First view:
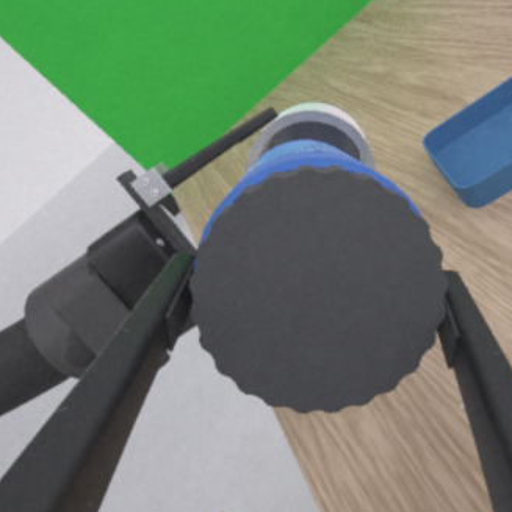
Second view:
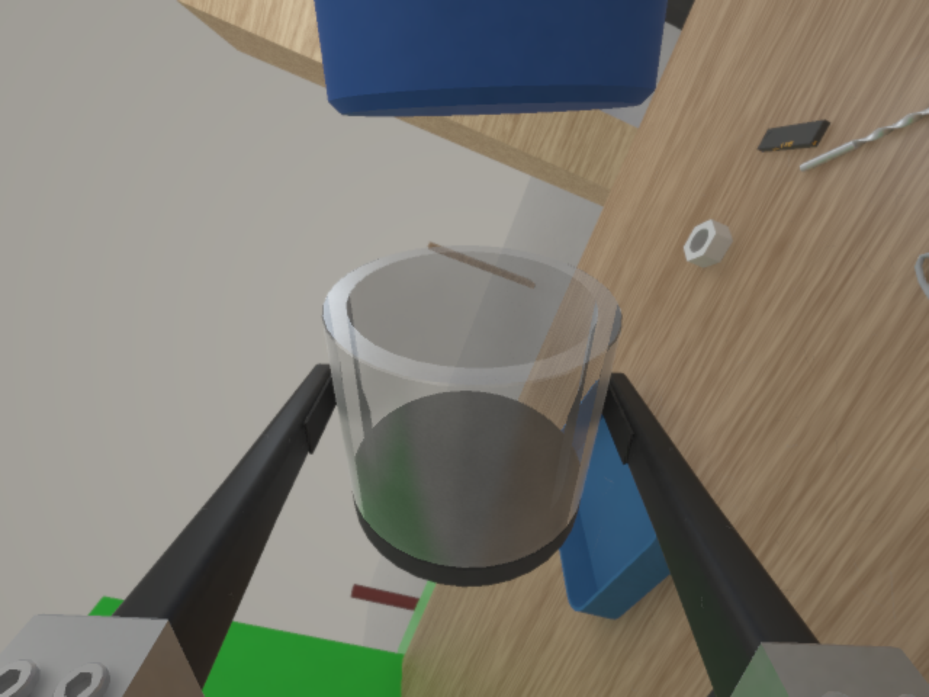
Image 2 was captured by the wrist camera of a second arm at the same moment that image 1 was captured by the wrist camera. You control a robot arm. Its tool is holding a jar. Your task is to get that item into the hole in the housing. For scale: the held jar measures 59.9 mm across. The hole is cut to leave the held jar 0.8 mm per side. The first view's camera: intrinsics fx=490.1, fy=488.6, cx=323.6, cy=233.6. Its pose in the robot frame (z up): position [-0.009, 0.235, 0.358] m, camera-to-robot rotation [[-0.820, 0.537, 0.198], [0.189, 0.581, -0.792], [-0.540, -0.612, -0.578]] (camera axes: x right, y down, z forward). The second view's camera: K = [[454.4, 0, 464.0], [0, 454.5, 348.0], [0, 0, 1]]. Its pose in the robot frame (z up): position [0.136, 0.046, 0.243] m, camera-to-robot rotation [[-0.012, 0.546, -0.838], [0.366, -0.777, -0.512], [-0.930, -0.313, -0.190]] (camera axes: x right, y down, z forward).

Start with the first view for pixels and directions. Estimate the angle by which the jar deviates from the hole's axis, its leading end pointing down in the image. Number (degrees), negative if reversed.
6
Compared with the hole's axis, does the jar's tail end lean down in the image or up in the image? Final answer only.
Up
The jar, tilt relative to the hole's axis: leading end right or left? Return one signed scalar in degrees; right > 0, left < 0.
-4
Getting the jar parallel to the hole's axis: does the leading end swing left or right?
Right
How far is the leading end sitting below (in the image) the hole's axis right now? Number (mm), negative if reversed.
3.4
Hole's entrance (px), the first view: (310, 176)
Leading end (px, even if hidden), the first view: (304, 202)
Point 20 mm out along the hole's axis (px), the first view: (309, 185)
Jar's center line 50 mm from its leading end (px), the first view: (308, 223)
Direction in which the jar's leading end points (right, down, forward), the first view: [-0.06, -0.22, 0.97]
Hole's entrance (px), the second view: (472, 296)
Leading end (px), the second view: (488, 111)
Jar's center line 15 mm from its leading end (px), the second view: (487, 17)
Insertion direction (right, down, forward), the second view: [-0.02, 0.84, 0.55]
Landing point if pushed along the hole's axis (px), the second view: (480, 302)
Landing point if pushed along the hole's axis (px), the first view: (308, 182)
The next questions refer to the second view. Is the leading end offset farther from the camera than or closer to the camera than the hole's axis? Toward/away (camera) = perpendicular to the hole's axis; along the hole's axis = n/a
Closer
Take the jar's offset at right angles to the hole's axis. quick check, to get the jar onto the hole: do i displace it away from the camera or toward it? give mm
away from the camera, 3.1 mm
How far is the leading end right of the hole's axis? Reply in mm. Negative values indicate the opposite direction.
2.1
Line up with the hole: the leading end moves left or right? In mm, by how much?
Left, 2.1 mm
